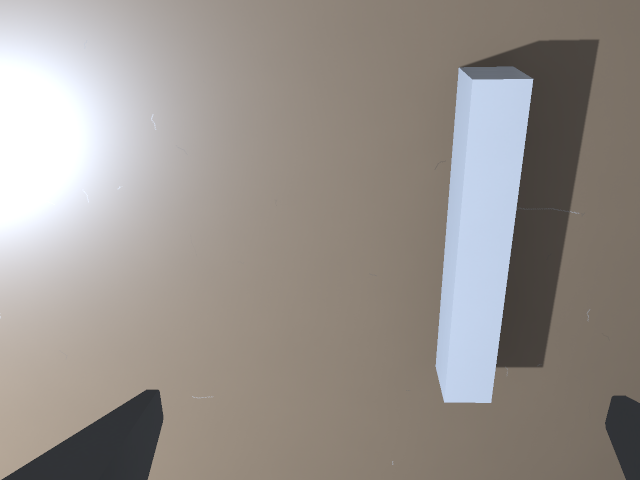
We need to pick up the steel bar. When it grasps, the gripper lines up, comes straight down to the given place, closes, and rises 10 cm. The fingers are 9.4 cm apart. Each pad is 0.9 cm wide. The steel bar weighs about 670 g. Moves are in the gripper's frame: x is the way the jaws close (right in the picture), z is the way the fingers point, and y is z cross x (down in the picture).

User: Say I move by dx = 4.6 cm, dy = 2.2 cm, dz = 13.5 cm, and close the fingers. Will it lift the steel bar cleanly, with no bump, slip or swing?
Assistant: Yes
